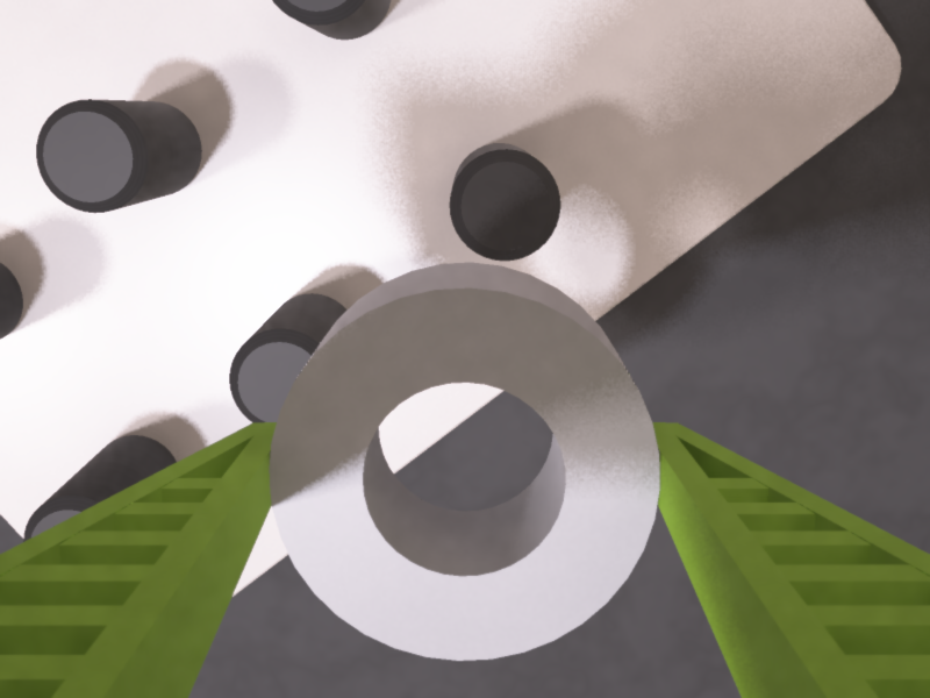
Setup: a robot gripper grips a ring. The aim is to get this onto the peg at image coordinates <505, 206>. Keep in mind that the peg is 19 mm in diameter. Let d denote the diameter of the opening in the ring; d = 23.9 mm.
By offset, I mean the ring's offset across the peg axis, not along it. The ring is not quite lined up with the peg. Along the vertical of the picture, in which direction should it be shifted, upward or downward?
Upward
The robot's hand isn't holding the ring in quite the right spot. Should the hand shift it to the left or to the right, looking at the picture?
It should shift it to the right.
